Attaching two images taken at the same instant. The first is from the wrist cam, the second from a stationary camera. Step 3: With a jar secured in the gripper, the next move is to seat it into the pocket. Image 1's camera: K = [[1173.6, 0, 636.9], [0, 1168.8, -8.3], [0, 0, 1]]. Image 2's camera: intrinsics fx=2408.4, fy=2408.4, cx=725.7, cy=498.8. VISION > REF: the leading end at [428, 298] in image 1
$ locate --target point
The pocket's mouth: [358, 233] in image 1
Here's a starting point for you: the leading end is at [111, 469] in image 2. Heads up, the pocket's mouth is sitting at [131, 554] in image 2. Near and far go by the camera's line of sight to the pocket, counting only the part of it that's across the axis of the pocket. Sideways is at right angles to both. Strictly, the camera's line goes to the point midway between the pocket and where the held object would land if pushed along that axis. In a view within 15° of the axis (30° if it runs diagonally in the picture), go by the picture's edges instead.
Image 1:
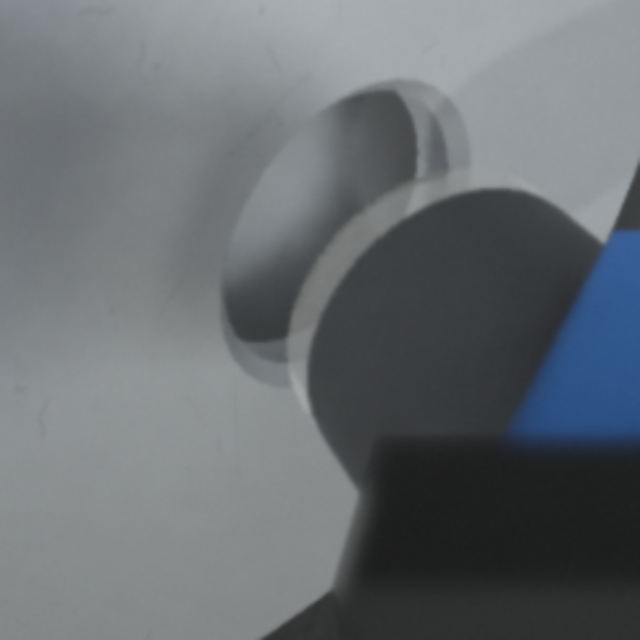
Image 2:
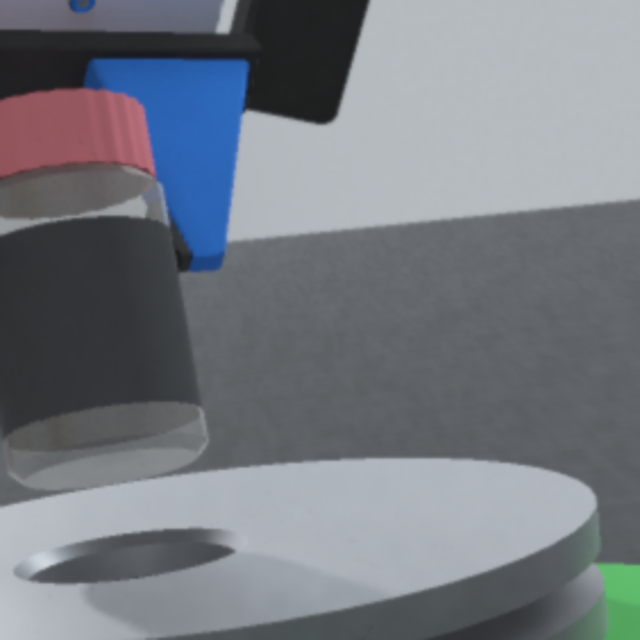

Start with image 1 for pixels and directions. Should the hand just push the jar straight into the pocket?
No. Tilt the jar's rear end 11 degrees toward the top of the picture and 17 degrees further from the camera, pivoting on its leading end. Shift the jar 2.3 mm toward the top of the picture and 1.9 mm further from the camera. Then push it straight in.
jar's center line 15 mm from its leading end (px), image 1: [498, 375]
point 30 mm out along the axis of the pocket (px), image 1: [565, 351]
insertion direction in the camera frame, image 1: [-0.81, -0.29, 0.50]
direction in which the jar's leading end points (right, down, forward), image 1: [-0.58, -0.29, 0.76]
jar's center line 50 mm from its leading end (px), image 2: [59, 173]
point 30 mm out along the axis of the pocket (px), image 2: [105, 371]
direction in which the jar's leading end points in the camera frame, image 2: [0.20, 0.97, -0.12]
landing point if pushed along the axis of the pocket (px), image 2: [123, 552]
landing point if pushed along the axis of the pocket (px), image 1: [338, 246]

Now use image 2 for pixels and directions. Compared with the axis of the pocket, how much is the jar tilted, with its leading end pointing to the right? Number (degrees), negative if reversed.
2

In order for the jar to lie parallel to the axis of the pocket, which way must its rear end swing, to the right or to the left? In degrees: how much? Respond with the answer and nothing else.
right, 2 degrees
